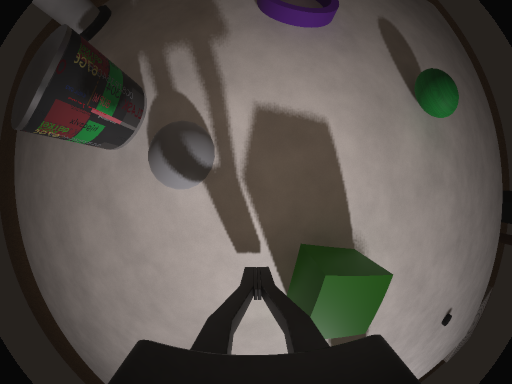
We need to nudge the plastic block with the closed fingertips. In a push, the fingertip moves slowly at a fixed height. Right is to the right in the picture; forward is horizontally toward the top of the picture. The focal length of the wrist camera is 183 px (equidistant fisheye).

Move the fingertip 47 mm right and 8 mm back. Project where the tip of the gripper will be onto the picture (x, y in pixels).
(312, 277)

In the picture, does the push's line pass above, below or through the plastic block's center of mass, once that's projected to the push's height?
Through it

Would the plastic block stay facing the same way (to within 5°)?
Yes
